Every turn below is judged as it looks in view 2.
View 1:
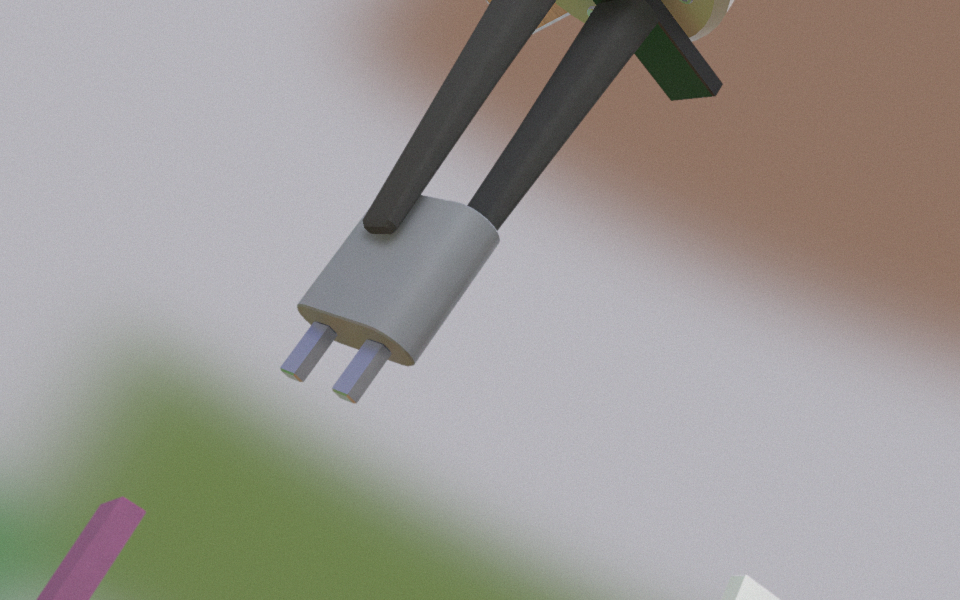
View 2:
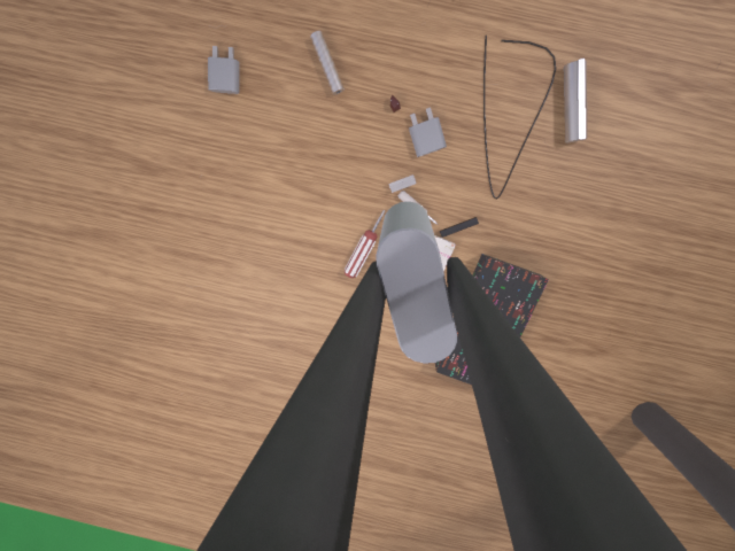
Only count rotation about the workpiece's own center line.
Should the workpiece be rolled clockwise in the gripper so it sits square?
yes
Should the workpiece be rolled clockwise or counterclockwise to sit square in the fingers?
clockwise
